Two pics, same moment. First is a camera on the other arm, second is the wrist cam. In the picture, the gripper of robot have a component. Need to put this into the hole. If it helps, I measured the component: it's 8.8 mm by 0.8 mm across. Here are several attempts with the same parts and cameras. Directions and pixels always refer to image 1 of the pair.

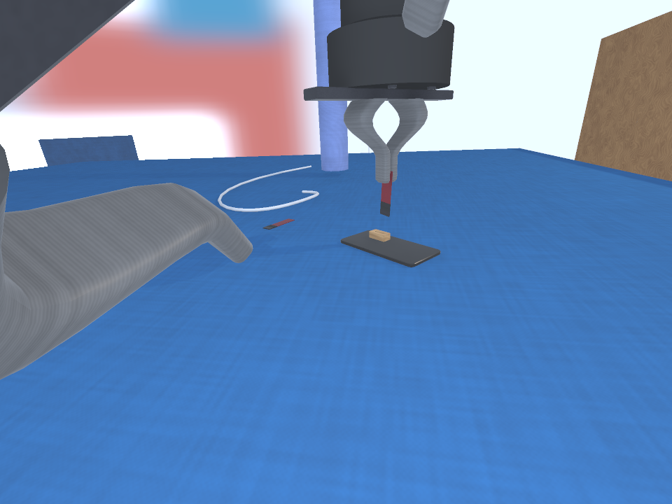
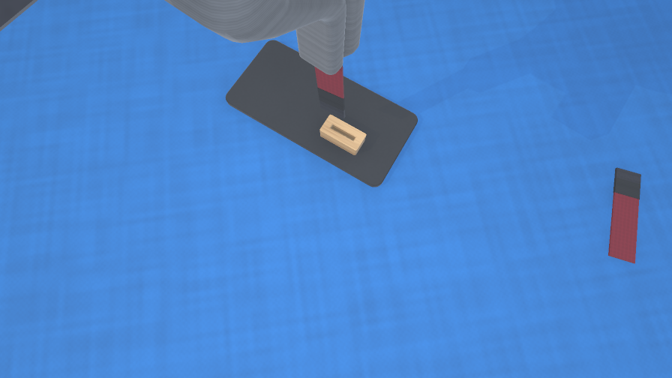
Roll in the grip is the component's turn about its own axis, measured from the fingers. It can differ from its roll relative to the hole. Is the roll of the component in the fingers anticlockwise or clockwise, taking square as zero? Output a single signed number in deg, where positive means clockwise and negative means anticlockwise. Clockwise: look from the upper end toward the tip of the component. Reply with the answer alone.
-6
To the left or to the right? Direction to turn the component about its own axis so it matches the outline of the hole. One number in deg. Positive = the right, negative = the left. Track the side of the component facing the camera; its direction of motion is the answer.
-1
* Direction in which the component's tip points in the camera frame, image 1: [0.01, 0.87, 0.49]

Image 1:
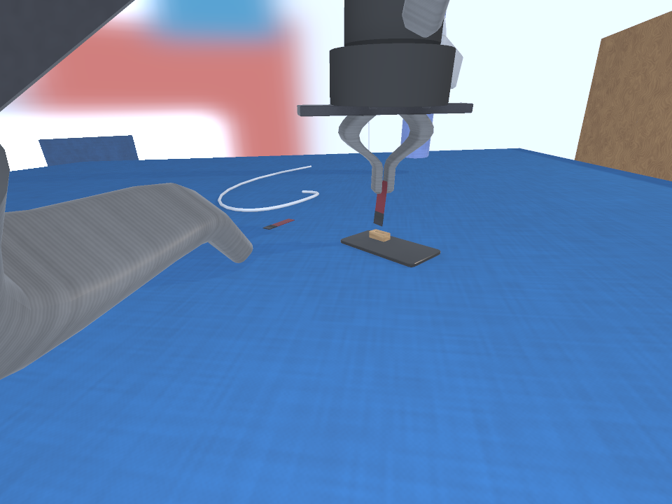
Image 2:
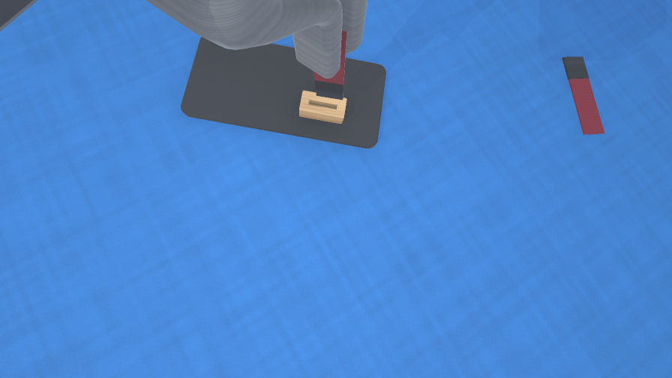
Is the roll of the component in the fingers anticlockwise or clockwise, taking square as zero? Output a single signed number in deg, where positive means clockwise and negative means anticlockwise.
-26
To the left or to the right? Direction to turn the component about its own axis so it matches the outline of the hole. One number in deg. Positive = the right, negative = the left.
+1
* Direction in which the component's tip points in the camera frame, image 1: [-0.07, 0.91, 0.40]

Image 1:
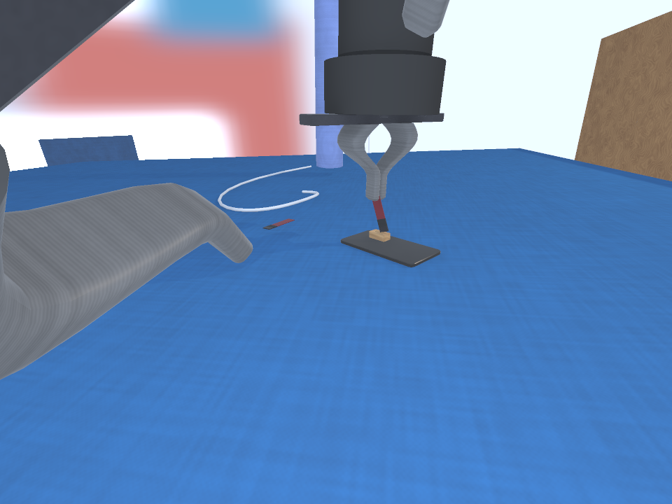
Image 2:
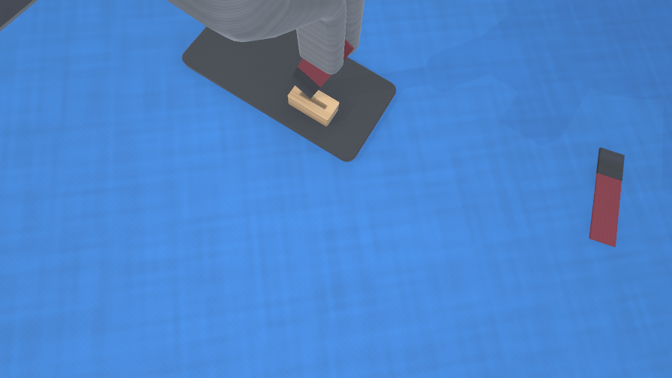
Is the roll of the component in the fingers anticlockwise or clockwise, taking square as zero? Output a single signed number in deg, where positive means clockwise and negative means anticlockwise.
0
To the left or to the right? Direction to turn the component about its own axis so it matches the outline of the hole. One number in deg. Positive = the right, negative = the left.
+4
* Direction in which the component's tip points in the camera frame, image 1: [0.26, 0.95, 0.14]

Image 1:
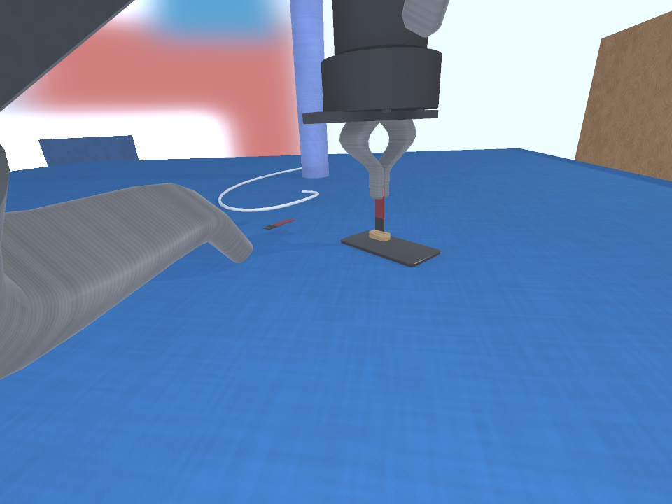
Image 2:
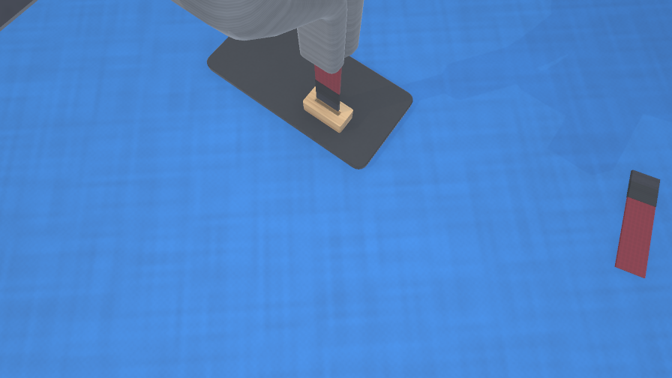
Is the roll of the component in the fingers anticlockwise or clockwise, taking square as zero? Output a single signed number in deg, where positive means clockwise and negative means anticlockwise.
0
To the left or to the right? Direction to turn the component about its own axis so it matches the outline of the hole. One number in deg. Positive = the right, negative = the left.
0
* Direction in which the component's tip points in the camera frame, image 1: [0.04, 0.93, 0.37]

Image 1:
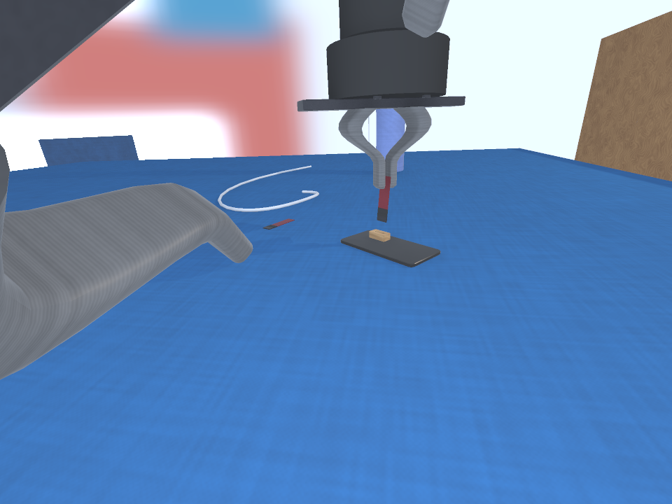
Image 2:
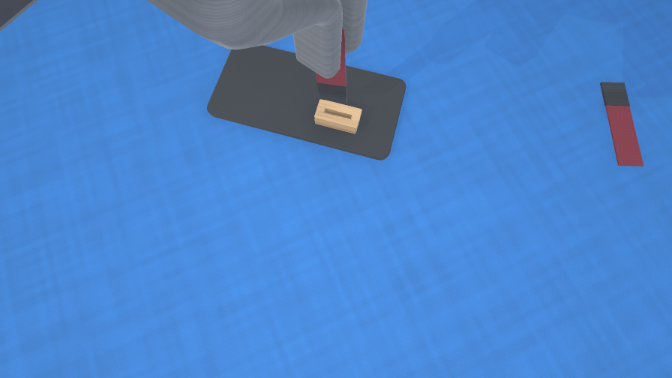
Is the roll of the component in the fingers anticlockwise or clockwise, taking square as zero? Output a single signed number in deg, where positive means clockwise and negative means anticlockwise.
-25
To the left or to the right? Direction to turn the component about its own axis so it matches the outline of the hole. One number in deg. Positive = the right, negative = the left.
-4
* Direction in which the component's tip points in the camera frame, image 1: [-0.04, 0.93, 0.37]
